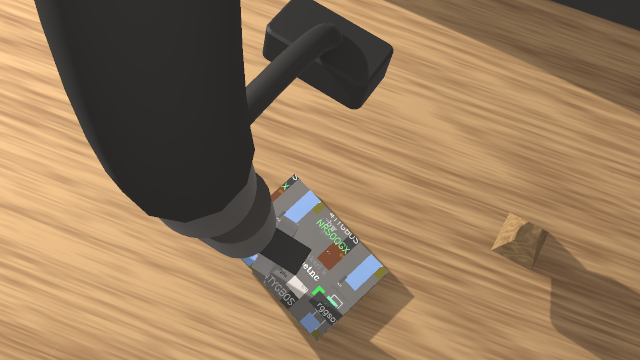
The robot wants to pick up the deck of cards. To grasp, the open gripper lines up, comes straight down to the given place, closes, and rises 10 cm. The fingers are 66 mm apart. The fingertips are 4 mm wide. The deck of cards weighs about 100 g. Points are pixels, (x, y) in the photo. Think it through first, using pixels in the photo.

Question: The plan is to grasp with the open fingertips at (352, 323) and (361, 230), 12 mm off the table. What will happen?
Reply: Way in: clear.
The fingers overlap it by 7 mm from their tips.
They meet a corner or a slope.
That's too steep for friction to hold.
Answer: It slips out as the fingers close.
